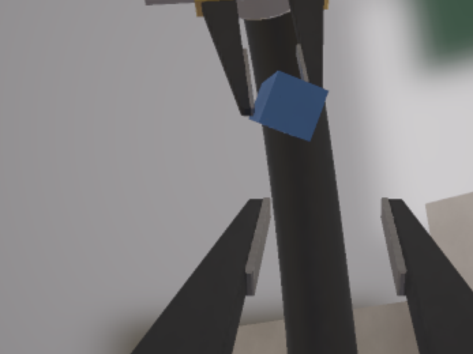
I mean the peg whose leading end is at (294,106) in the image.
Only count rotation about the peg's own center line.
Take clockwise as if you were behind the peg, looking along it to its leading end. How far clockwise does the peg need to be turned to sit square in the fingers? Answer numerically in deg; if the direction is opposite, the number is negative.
26

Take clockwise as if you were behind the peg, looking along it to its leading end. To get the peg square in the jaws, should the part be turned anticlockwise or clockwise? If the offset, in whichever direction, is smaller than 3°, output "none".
clockwise

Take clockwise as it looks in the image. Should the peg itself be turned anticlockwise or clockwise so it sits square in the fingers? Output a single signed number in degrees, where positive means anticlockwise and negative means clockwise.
26
